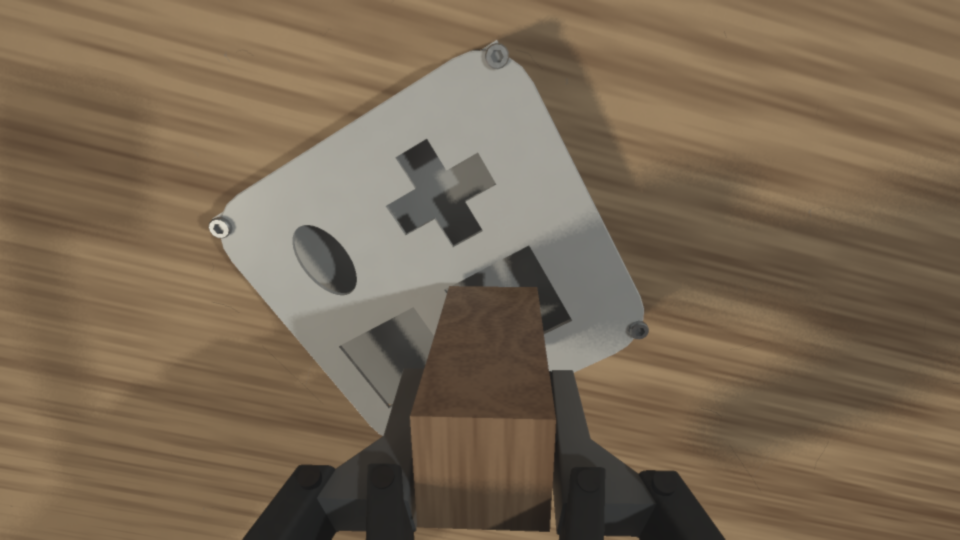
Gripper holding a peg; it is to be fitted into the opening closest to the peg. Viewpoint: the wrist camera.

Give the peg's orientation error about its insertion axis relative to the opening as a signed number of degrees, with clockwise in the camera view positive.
29°

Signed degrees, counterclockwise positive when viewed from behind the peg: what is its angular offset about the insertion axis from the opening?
-29

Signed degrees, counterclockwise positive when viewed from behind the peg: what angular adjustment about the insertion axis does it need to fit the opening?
+29

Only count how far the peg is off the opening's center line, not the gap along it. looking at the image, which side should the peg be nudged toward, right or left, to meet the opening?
right

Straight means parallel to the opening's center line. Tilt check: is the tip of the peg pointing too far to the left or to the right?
right

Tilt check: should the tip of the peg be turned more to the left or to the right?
left

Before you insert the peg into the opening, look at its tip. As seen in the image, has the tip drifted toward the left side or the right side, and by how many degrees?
The right side, 2 degrees

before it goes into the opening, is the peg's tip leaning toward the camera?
no

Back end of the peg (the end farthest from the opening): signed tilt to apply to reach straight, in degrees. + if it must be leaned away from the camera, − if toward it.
4°

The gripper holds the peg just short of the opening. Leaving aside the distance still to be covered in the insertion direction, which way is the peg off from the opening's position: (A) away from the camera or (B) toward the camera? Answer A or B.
A

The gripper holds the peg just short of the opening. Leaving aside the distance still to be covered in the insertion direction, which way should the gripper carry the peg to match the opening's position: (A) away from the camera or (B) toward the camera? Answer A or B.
B
